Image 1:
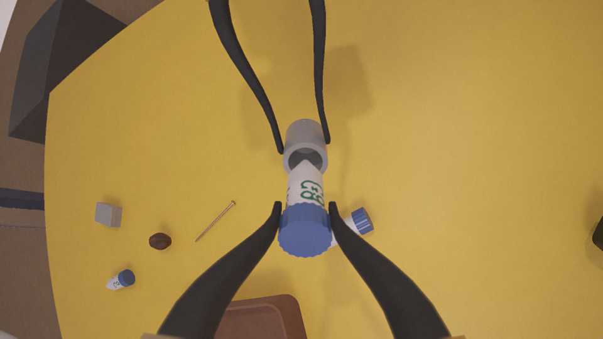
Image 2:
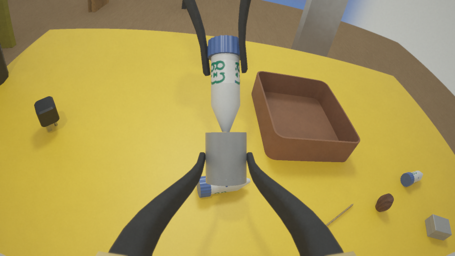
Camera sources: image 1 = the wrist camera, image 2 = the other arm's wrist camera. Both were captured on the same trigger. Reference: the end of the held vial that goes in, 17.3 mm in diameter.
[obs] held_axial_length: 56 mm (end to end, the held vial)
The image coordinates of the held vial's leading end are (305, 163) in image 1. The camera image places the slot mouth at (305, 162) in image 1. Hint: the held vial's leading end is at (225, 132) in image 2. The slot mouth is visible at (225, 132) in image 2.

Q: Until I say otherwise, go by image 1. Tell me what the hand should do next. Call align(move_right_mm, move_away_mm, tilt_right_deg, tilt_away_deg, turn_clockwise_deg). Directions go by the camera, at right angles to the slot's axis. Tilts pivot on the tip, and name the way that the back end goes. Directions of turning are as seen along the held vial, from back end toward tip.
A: align(0.0, -0.1, 0, 0, 0)
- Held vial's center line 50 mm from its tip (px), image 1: (305, 229)
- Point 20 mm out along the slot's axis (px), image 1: (305, 185)
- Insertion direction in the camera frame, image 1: [0.02, -0.56, 0.83]
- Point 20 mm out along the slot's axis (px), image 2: (225, 98)
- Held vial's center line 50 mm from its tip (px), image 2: (225, 50)
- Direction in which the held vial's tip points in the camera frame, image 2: [0.01, 1.00, -0.03]
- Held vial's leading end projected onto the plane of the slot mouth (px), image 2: (225, 132)
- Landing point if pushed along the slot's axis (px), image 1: (305, 162)

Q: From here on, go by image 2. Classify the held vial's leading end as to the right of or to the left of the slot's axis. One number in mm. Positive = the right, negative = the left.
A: 0
